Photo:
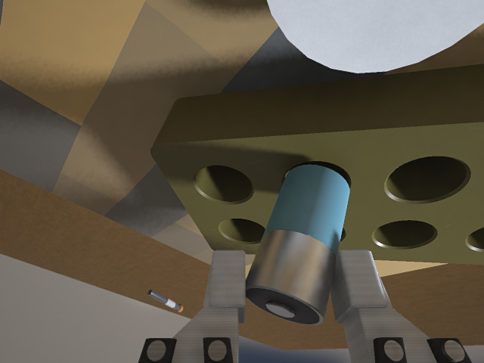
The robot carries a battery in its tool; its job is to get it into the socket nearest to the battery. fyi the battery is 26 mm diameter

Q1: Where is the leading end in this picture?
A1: (316, 187)
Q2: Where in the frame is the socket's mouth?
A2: (315, 184)
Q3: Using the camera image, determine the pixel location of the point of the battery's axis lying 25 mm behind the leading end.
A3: (301, 238)
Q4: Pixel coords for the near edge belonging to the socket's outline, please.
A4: (315, 162)
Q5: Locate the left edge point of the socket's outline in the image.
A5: (283, 184)
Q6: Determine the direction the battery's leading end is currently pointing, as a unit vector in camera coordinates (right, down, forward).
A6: [0.36, -0.74, 0.57]
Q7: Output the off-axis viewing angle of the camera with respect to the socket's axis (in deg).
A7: 50 degrees
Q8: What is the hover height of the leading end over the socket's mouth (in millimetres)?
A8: 4.2 mm
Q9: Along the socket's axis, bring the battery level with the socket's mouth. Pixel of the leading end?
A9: (316, 179)
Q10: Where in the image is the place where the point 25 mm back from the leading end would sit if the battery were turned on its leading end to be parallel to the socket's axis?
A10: (316, 241)
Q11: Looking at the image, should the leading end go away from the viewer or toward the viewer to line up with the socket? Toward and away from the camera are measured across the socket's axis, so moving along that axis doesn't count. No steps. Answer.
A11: away
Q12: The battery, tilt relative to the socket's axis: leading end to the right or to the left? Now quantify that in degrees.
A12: right, 12 degrees
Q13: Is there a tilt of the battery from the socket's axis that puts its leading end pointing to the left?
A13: no
